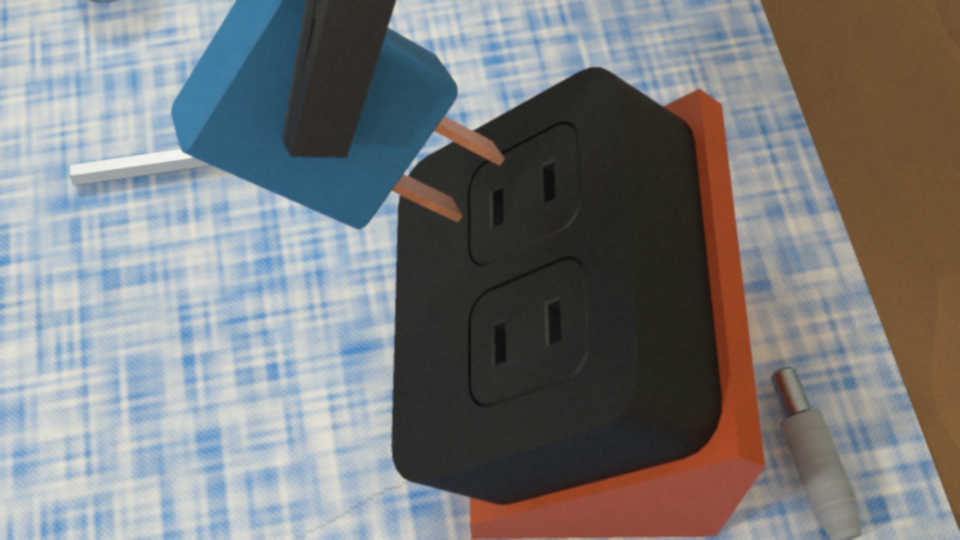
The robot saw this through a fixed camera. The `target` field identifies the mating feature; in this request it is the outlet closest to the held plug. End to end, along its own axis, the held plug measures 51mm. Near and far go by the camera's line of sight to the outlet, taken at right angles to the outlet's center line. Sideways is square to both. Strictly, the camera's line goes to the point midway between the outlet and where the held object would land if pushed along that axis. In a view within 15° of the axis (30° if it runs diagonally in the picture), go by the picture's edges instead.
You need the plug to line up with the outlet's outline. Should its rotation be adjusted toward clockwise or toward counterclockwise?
It should be adjusted toward clockwise.

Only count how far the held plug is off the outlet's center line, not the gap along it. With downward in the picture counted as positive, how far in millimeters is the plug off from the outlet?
+2 mm

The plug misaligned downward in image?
Yes

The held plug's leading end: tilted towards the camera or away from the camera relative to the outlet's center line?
towards

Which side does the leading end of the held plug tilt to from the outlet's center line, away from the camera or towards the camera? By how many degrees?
towards, 5 degrees

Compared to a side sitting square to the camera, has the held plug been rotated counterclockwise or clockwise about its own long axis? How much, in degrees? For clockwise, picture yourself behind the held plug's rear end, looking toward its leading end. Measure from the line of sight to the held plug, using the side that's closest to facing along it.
clockwise, 18 degrees
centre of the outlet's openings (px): [521, 194]
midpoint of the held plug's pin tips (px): [476, 182]
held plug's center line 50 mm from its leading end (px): [228, 57]
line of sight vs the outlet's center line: 50 degrees
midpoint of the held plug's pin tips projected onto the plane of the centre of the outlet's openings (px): [518, 203]
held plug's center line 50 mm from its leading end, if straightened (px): [238, 62]
